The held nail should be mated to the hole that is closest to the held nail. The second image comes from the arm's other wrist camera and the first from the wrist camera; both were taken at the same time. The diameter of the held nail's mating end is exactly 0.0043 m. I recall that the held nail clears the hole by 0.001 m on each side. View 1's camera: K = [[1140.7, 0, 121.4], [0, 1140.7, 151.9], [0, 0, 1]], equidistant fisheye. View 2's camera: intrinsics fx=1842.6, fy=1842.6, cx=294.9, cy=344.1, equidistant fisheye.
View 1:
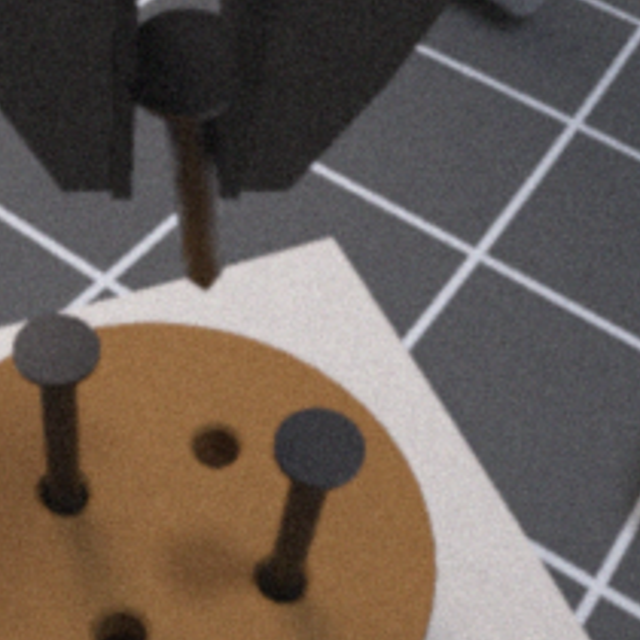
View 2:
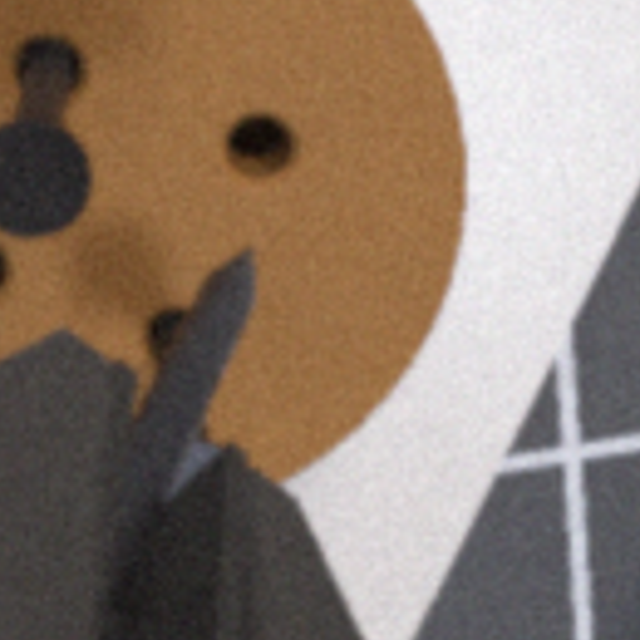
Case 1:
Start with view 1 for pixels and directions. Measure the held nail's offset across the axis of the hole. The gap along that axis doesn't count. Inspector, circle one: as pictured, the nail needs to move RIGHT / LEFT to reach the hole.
Right

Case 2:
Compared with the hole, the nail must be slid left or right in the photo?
Right

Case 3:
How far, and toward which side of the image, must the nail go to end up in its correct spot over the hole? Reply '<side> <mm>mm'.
right 3.6mm

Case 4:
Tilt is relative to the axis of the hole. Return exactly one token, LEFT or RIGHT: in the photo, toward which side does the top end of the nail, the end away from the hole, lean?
LEFT

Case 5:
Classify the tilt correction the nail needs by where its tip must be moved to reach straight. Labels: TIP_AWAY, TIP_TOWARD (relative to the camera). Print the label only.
TIP_TOWARD
